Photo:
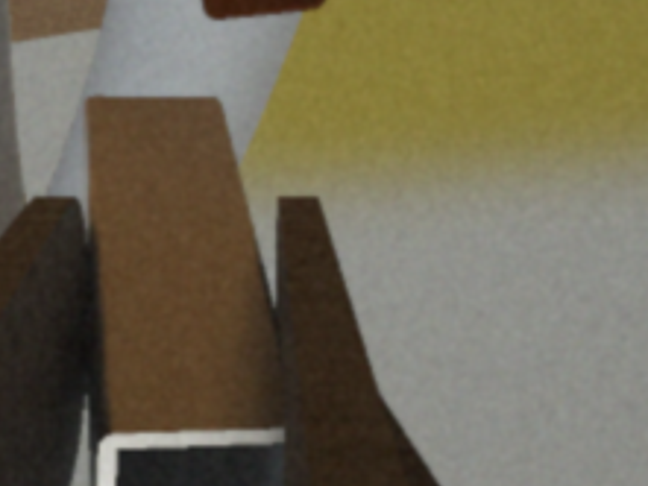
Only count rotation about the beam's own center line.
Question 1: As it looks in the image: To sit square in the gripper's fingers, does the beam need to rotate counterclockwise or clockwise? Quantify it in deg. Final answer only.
counterclockwise, 4°
